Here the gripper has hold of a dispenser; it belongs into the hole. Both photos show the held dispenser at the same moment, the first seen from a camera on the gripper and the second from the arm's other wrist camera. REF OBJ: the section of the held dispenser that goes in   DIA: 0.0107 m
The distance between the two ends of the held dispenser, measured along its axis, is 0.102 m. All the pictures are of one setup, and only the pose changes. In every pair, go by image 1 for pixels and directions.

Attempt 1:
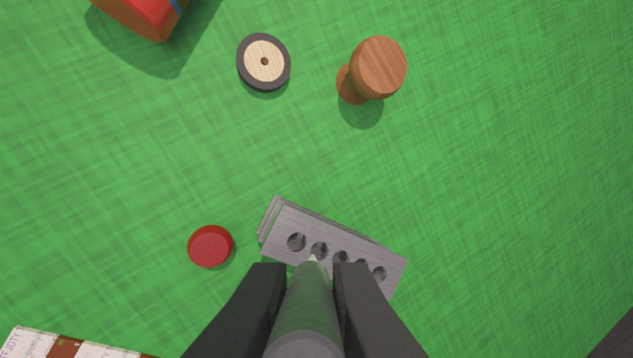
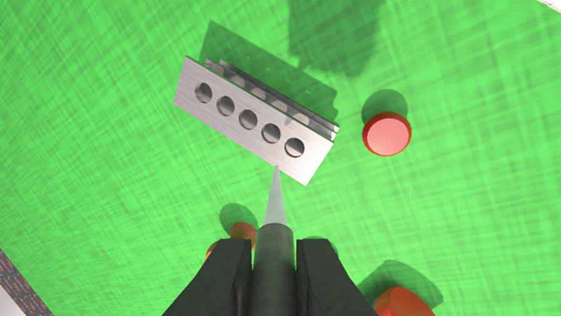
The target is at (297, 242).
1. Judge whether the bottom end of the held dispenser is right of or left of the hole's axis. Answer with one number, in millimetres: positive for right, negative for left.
2.5
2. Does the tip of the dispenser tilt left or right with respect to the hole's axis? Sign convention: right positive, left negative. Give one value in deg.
17
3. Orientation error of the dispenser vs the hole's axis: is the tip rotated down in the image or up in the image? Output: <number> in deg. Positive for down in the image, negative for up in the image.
13

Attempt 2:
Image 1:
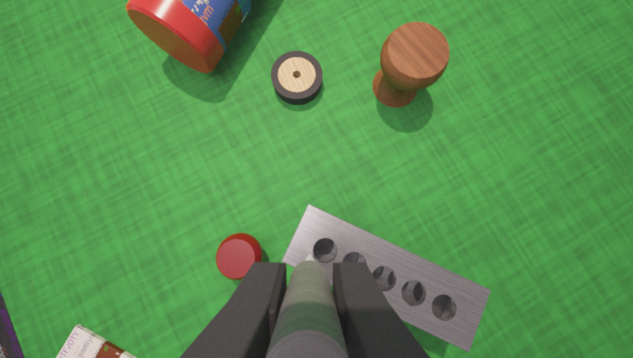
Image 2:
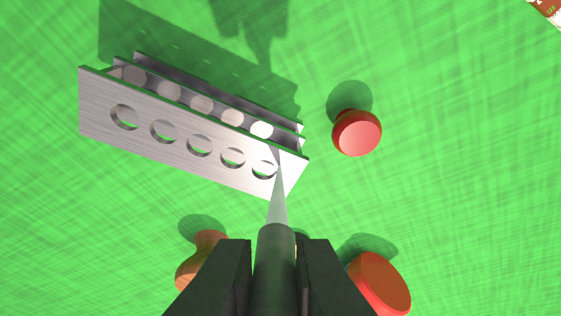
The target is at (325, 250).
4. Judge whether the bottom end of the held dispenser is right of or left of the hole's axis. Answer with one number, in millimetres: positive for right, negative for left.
-8.9
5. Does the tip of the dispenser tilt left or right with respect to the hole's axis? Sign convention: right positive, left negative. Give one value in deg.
-1
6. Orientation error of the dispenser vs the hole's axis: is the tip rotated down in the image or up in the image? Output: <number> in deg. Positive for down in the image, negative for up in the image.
0

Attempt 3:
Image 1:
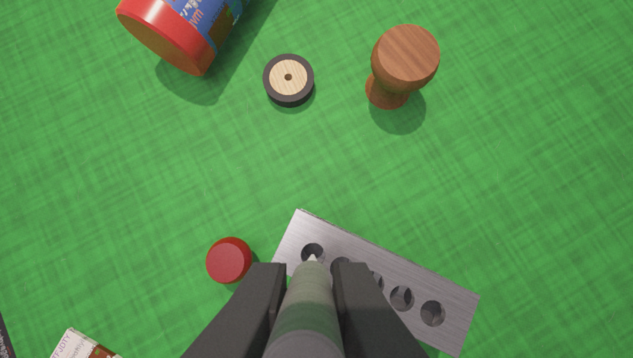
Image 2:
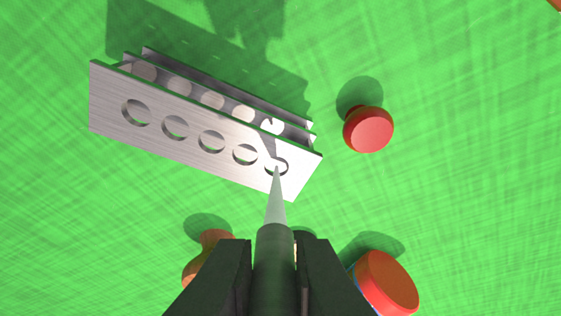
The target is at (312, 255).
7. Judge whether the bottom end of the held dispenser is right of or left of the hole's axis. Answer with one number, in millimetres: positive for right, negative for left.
0.0
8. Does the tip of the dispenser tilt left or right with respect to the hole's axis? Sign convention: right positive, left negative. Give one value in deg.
0
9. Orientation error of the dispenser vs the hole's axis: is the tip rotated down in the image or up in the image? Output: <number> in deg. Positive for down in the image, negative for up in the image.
0

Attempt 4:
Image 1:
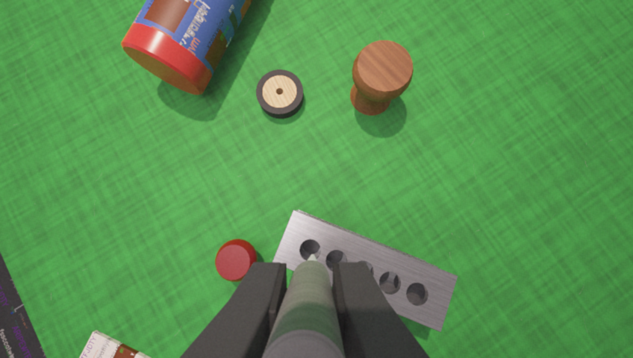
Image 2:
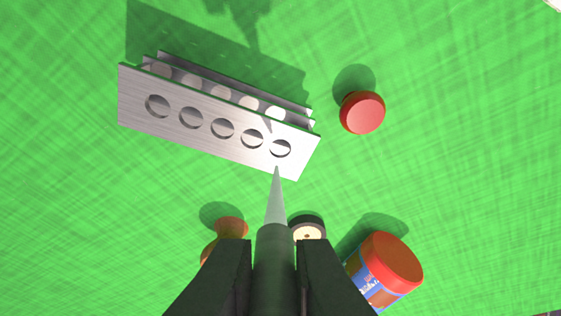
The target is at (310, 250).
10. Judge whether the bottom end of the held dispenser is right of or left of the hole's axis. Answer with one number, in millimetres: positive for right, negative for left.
2.0
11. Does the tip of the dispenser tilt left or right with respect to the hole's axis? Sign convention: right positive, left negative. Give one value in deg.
0
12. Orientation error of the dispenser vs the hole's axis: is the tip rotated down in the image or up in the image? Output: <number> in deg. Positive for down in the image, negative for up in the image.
0

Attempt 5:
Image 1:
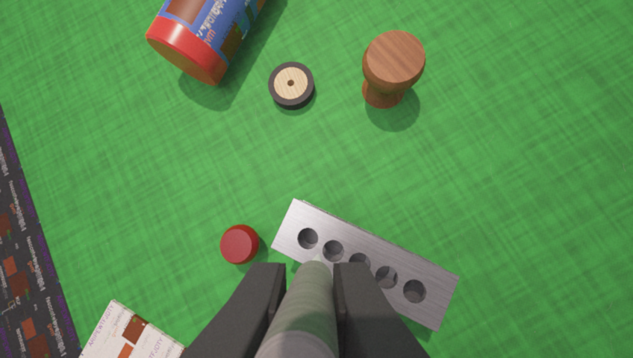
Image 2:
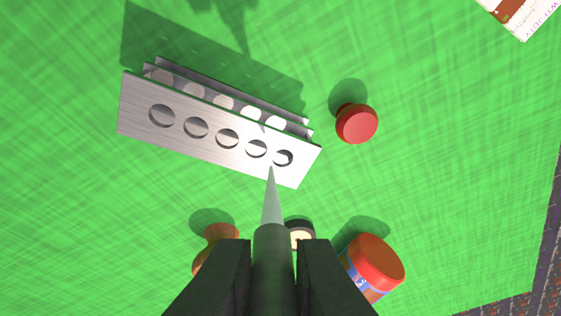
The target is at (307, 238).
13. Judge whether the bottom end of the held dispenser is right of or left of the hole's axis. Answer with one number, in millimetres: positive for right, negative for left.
8.6
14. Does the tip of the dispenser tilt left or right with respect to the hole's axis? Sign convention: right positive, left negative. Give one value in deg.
-2
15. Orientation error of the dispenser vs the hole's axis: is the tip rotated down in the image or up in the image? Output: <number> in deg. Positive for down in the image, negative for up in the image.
0
